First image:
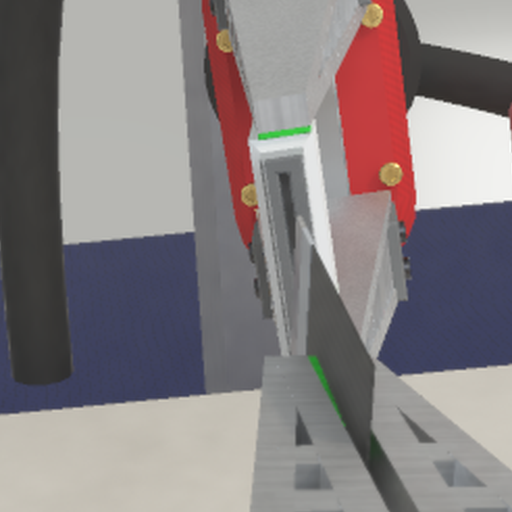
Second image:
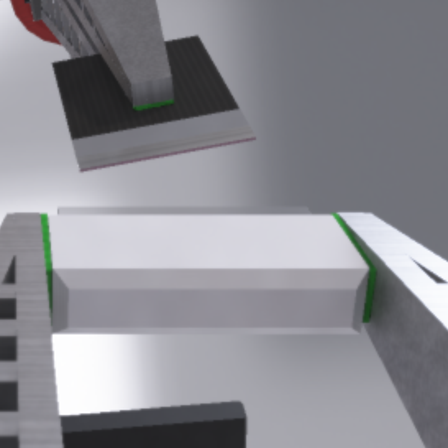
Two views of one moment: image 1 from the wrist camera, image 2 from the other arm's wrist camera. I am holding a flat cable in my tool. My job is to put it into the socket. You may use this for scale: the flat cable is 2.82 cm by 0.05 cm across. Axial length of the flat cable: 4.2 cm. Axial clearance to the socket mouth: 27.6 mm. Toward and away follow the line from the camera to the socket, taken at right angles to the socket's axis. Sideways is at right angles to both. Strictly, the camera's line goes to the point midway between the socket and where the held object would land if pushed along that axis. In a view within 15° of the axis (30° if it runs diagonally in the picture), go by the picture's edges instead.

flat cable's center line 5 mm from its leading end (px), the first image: (300, 353)
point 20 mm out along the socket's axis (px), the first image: (296, 331)

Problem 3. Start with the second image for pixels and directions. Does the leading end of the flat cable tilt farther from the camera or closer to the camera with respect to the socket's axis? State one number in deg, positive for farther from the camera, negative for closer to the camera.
10

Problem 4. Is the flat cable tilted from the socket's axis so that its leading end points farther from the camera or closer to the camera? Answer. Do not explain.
farther
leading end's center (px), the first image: (293, 336)
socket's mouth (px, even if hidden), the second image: (180, 224)
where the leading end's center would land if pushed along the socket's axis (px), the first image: (297, 266)
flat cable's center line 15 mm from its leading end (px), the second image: (150, 112)

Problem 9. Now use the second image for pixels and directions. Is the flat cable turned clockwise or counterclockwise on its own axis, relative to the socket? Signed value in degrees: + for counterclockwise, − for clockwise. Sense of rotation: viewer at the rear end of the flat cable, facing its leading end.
-10
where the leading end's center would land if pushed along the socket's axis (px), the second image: (195, 224)
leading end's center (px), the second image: (167, 154)

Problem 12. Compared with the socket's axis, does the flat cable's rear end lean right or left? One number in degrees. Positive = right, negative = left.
0
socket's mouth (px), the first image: (299, 281)

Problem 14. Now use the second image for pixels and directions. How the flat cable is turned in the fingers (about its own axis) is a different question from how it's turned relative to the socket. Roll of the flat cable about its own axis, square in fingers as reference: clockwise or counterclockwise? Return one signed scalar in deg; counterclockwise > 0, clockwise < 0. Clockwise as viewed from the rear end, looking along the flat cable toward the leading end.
0
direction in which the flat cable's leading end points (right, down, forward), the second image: [0.07, 0.50, -0.86]
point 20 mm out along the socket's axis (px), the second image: (161, 172)
